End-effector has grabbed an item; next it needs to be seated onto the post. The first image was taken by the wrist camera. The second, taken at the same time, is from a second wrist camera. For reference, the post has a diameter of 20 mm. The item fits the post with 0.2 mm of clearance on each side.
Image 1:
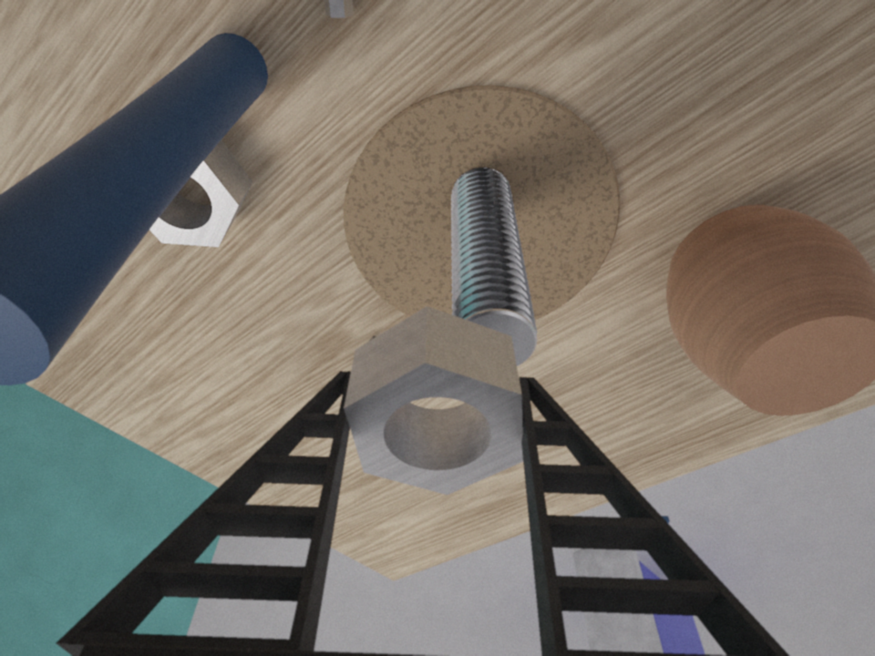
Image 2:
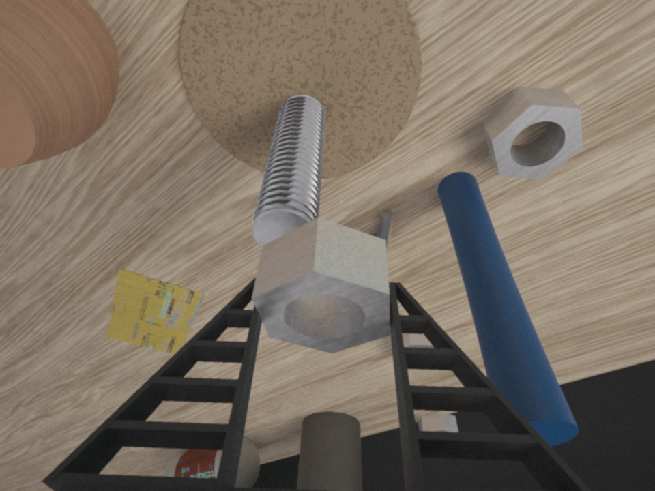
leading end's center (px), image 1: (437,375)
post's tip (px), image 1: (495,344)
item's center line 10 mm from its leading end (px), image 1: (437,409)
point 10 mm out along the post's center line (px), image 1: (498,375)
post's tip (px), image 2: (283,235)
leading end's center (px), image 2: (327,264)
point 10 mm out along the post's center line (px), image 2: (280,259)
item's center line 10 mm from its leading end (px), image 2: (325,294)
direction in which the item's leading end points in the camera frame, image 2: [0.05, -0.74, 0.67]
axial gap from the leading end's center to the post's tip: 10.9 mm
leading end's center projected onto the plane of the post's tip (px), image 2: (328,237)
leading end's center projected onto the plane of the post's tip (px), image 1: (438,341)
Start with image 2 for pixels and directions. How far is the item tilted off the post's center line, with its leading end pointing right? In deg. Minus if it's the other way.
0.4
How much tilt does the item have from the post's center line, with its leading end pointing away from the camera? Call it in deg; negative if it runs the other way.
-3.5
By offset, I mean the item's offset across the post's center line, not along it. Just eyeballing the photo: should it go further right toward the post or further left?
It should go further left.
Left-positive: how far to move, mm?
13.1 mm
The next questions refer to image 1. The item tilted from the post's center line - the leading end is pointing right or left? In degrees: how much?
1.0° left
